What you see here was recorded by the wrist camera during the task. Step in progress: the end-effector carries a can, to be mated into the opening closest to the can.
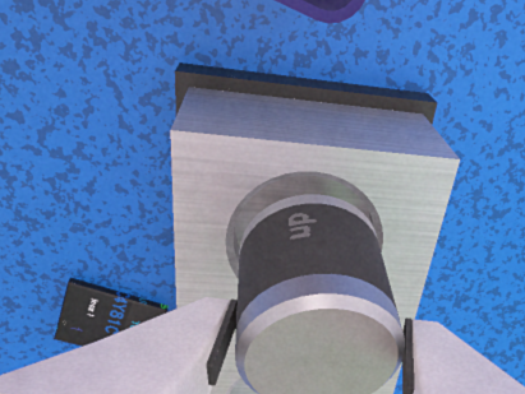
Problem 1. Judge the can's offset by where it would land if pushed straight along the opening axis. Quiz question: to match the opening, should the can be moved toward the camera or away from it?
Away from it
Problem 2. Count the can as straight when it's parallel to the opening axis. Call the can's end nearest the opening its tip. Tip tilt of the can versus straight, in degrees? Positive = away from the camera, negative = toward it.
-7°
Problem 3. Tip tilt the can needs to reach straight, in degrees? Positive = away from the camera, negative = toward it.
+7°
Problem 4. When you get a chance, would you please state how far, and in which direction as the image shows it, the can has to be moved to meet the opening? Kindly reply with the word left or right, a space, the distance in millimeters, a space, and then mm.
left 0.8 mm
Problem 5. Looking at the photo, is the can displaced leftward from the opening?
No
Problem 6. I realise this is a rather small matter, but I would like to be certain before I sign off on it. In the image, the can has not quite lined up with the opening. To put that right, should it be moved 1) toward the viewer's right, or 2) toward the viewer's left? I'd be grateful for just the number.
2
